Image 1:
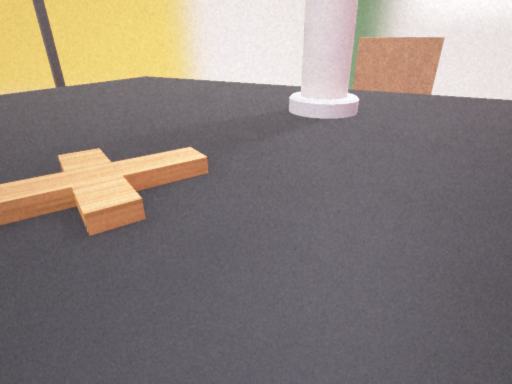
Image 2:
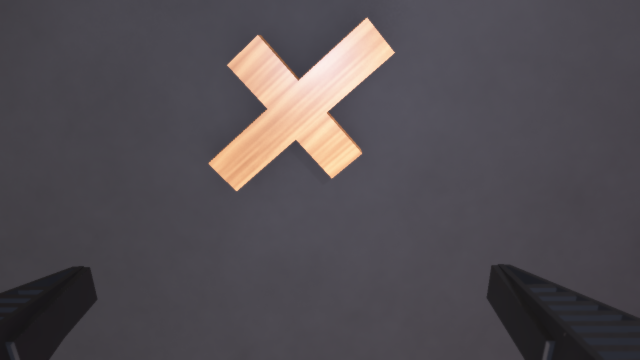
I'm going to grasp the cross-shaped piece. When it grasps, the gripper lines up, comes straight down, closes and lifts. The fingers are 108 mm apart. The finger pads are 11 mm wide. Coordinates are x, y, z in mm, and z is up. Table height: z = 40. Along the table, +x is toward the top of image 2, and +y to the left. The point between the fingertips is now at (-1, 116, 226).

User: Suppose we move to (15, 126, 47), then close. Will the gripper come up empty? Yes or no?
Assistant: No

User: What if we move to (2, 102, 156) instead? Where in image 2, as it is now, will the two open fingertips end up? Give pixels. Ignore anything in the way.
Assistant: (211, 185) and (459, 183)
